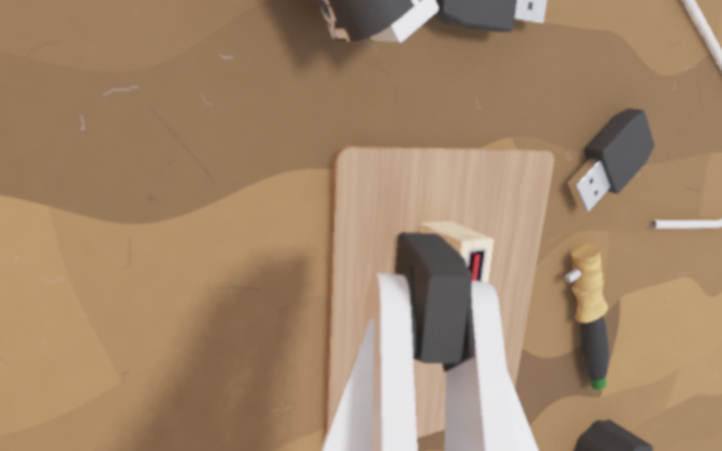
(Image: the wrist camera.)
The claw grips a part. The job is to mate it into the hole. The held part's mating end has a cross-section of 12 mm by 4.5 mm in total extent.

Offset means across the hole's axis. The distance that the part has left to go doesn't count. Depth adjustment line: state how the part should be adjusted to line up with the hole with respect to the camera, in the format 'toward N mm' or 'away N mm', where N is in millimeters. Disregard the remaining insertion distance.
away 33.0 mm

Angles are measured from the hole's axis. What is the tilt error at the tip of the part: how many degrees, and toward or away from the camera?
19° away from the camera

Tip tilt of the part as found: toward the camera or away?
As found, the tip is tilted 19° away from the camera.

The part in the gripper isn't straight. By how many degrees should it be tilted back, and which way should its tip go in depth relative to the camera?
19°, tip toward the camera

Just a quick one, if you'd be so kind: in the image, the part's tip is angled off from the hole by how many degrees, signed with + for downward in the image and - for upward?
-8°

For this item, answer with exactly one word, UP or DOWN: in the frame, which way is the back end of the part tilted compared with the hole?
DOWN
